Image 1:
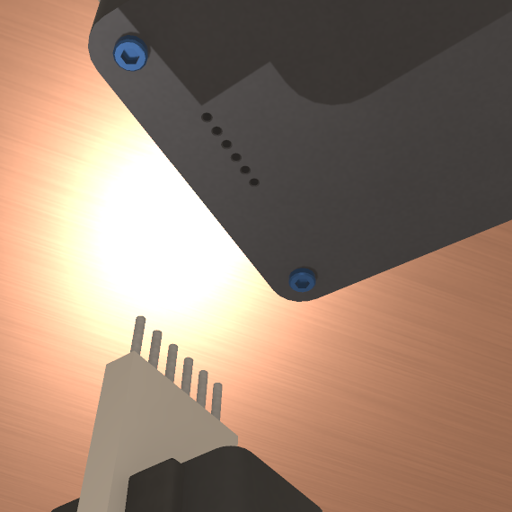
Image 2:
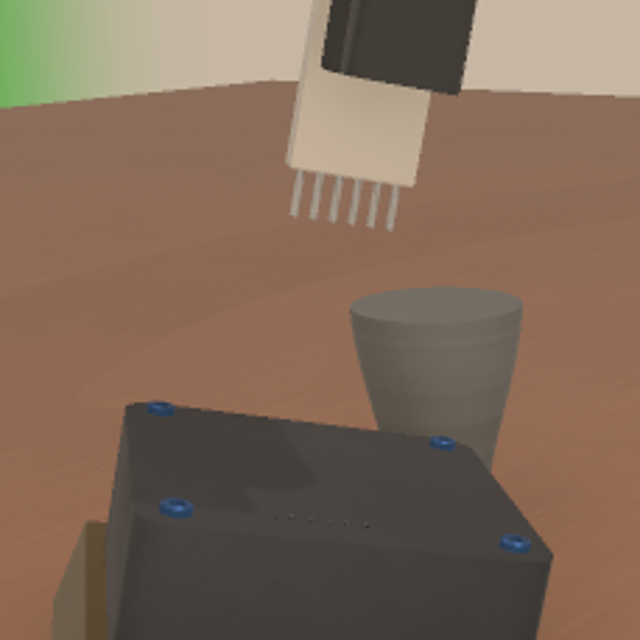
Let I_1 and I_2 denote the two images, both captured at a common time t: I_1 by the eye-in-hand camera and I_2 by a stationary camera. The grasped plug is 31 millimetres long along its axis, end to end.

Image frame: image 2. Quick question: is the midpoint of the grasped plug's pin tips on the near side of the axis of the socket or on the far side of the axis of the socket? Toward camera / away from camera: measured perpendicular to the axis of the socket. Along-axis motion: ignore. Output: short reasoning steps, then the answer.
Image 2: tip at [341, 222], socket at [320, 520]
Image 1: tip at [181, 353], socket at [231, 151]
Let g be the gap along the axis, d the offset away from image 2's camera, and s the offset to the right in image 2
s ≈ -4.0 mm
In image 2 it looks 38.2 mm out along the axis: 0.95 g + 0.3 d = 38.2
In image 1 it looks -4.2 mm across the axis (right is positive): 0.91 d + 0.41 s = -4.2
Solving: g = 41.1 mm, d = -2.8 mm
Answer: Near side

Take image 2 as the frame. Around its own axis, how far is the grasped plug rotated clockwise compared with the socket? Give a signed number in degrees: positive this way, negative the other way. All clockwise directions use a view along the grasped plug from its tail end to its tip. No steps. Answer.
-5

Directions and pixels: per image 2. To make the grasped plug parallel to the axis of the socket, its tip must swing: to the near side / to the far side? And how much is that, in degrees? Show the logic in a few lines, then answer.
If it were straight, the grasped plug would be seen about 83° from end-on
It's seen about 82° from end-on
Its tail end leans 83 - 82 = 1° to the near side, so its tip points to the far side
Answer: 1 deg to the near side
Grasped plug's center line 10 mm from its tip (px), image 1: [171, 432]
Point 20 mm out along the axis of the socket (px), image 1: [226, 243]
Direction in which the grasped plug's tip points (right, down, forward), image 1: [0.03, -0.73, 0.68]
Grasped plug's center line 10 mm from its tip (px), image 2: [355, 146]
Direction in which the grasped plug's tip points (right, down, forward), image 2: [-0.19, 0.96, 0.20]
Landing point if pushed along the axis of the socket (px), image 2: [289, 522]
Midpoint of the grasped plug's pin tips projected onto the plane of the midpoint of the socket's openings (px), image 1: [202, 134]

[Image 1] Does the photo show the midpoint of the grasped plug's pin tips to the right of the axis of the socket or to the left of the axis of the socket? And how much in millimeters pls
4.3 mm left
